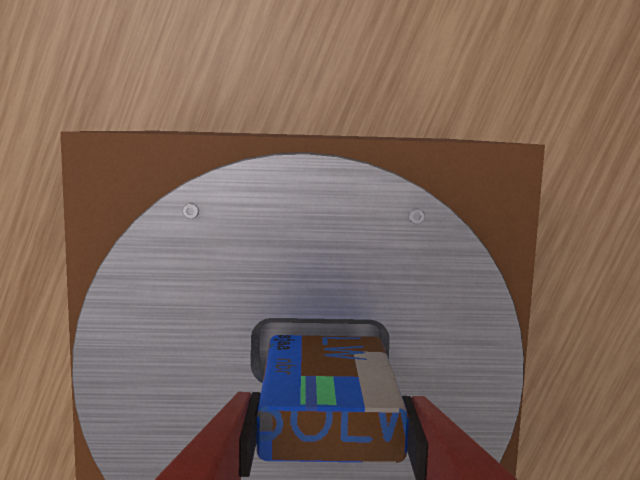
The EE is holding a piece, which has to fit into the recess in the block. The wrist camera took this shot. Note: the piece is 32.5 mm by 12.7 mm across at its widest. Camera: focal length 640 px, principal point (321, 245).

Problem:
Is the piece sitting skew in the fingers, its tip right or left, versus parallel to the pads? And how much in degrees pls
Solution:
1° left
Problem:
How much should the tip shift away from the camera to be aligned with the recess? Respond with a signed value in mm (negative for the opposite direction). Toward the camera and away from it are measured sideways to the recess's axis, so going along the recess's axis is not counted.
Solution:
0
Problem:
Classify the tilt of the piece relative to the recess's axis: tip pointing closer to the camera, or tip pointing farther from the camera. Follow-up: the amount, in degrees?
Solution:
0°
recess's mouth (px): (320, 352)
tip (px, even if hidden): (325, 356)
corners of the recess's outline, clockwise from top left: (257, 324), (383, 326), (381, 380), (257, 378)
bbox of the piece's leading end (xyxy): [271, 336, 380, 375]
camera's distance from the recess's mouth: 19.0 cm
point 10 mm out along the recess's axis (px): (321, 365)
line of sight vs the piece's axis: 20°
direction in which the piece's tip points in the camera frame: [-0.02, -0.18, 0.98]
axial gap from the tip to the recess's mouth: 3 mm
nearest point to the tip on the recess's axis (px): (320, 356)
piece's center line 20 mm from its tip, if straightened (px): (328, 383)
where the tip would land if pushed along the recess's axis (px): (325, 352)
